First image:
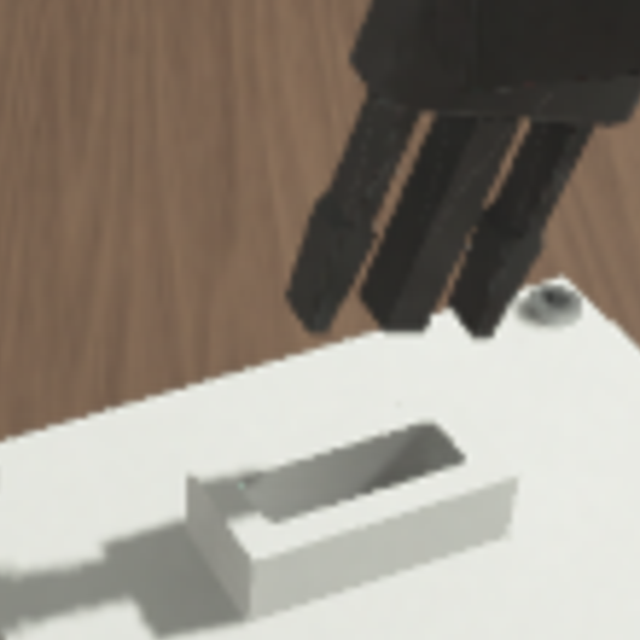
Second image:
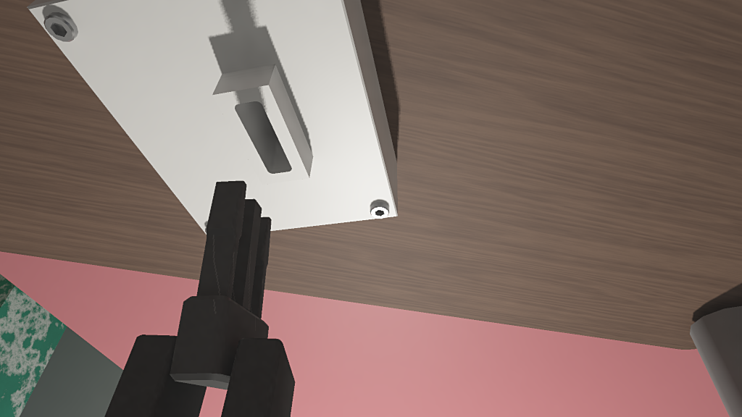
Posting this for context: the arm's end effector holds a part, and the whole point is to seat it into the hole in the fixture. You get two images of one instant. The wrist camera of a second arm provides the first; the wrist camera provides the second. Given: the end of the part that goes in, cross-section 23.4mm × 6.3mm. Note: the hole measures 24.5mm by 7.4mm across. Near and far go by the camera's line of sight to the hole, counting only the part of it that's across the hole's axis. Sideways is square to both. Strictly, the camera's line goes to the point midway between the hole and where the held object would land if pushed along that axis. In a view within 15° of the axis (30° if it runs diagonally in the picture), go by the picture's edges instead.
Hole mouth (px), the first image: (353, 470)
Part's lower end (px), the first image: (388, 318)
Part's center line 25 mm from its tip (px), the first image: (483, 105)
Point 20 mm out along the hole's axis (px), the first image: (372, 328)
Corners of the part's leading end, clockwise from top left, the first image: (283, 295), (464, 303), (492, 341), (307, 334)
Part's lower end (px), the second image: (246, 202)
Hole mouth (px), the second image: (265, 140)
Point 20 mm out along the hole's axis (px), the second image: (249, 194)
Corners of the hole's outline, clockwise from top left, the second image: (232, 105), (260, 100), (293, 171), (269, 174)
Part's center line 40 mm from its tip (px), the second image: (221, 382)
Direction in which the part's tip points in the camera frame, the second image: [-0.01, -0.90, 0.44]
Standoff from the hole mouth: 21.7 mm
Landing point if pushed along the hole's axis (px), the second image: (263, 143)
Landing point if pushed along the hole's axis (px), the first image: (366, 473)
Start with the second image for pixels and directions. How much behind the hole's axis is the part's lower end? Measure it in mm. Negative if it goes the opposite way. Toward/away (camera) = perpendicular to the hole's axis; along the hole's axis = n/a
1.4
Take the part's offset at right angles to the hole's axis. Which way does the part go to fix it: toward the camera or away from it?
Toward the camera, 1.4 mm.
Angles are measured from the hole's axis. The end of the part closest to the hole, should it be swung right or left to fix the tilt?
It should be swung right.
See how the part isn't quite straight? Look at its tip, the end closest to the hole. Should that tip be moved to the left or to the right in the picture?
Right
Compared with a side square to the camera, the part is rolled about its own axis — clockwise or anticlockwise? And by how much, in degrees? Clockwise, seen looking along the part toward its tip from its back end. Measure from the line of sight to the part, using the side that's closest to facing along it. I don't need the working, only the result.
Anticlockwise, 23°
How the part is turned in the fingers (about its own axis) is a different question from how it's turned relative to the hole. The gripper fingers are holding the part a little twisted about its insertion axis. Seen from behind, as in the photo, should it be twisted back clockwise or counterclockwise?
Clockwise
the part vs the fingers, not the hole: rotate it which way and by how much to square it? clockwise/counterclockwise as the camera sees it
clockwise, 5°
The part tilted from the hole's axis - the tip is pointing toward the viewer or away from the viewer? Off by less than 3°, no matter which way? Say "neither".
Toward
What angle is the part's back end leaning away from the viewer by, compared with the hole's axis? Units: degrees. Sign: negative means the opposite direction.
14
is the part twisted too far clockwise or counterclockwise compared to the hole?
clockwise
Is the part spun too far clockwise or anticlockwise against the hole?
clockwise
